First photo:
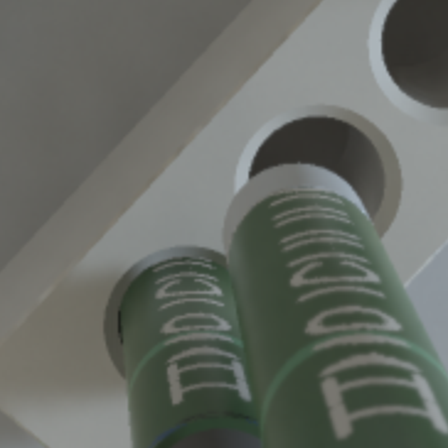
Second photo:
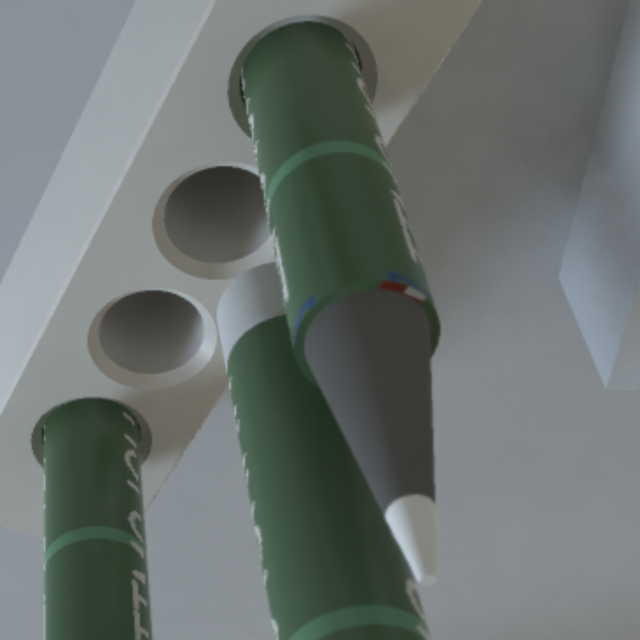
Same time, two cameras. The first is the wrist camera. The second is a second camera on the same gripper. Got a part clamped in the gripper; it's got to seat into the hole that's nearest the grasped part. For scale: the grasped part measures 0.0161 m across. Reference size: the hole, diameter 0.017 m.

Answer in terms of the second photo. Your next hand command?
Shift the part 5.4 mm left and 0.5 mm farther from the camera. Then slide it straight in.
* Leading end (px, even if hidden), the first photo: (294, 231)
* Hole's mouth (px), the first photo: (318, 186)
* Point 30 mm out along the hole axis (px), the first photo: (353, 250)
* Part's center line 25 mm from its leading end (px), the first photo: (317, 297)
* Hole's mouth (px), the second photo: (221, 223)
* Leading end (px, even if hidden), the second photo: (274, 306)
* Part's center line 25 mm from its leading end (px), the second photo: (303, 429)
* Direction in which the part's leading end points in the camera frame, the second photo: [-0.09, -0.72, 0.69]
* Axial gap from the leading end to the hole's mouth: 22.3 mm
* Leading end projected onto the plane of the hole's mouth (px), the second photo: (257, 213)
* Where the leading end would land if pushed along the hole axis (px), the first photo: (274, 186)
